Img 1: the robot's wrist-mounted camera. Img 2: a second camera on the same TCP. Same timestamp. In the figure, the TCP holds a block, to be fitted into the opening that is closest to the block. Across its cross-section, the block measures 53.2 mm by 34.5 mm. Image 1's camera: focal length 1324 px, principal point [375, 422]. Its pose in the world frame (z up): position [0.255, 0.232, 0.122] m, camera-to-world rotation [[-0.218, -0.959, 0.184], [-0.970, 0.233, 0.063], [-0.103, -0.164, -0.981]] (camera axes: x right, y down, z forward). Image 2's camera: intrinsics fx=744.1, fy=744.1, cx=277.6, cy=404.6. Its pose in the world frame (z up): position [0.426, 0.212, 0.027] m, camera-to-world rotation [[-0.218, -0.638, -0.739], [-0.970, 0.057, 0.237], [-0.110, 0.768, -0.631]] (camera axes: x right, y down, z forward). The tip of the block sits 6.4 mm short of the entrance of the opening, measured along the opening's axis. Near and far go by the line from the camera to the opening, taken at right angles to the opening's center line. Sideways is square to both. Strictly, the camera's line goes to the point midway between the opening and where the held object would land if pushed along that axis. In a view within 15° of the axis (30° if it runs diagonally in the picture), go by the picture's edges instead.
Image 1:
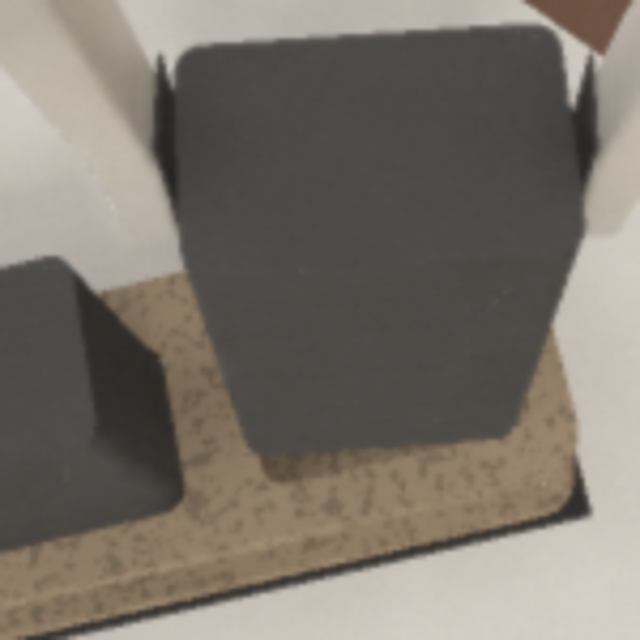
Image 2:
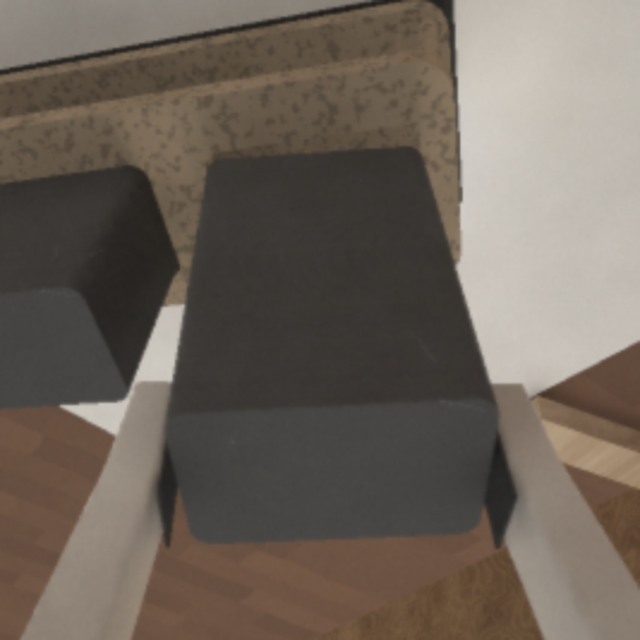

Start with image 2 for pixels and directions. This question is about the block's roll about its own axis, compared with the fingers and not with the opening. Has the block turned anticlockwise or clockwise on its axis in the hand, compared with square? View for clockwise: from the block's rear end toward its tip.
Anticlockwise
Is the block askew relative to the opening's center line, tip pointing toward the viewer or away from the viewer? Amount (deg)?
Away, 2.5°
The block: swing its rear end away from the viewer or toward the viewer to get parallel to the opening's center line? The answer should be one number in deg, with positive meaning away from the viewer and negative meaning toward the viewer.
2.5
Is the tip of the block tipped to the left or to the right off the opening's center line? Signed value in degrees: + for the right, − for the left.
-6.8
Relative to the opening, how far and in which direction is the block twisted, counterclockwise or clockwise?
It's twisted 7.6° clockwise.
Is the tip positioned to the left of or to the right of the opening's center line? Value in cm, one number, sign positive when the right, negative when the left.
0.00
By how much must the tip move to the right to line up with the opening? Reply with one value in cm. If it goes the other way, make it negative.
0.00
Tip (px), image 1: [375, 364]
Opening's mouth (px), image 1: [379, 373]
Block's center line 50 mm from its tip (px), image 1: [375, 262]
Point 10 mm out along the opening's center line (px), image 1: [373, 359]
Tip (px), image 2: [316, 216]
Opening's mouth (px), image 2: [318, 204]
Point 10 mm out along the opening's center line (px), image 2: [314, 224]
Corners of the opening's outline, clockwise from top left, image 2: [201, 154], [418, 123], [429, 251], [235, 271]
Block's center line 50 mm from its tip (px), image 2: [323, 338]
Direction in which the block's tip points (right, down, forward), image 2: [0.01, -0.69, 0.72]
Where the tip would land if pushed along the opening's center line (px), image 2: [318, 203]
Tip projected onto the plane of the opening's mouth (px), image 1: [379, 373]
